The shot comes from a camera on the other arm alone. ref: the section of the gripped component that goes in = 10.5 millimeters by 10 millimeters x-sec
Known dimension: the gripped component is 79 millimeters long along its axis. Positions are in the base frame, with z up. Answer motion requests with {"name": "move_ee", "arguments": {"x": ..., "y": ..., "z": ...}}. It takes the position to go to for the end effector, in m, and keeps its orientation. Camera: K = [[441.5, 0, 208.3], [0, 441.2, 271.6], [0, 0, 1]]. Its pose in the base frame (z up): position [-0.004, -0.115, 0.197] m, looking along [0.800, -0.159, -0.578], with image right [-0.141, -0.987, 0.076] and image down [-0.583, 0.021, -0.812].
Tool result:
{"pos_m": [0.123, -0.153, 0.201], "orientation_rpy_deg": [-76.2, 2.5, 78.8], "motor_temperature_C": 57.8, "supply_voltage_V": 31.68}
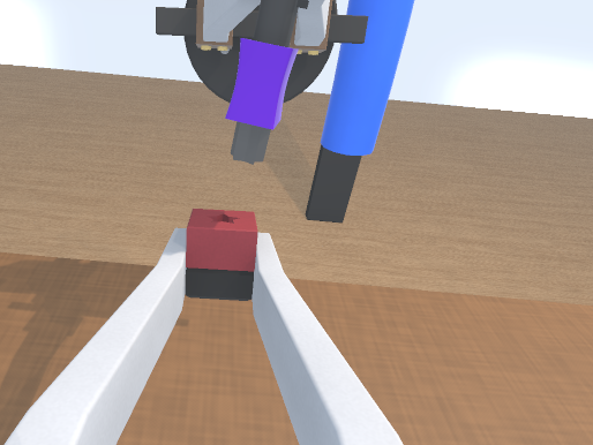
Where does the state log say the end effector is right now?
[0.123, -0.153, 0.201]

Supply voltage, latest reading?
31.68 V

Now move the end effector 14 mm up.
{"name": "move_ee", "arguments": {"x": 0.123, "y": -0.153, "z": 0.215}}
